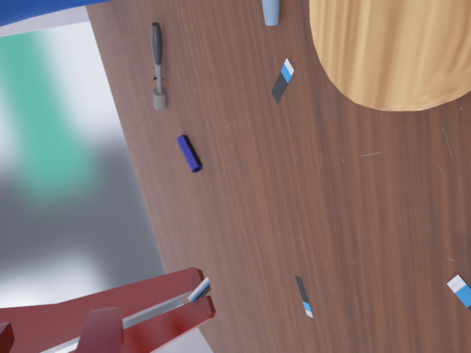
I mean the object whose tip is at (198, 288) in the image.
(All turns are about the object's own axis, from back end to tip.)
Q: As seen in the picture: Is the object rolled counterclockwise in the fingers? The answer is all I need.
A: yes
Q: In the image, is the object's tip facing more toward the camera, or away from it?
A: toward
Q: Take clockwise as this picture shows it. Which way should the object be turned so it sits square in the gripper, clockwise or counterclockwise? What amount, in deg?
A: 27 deg clockwise
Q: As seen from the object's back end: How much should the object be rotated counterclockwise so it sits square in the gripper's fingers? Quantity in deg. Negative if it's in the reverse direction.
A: +27
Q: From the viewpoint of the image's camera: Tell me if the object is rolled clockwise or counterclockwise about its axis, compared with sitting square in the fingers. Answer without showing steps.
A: counterclockwise
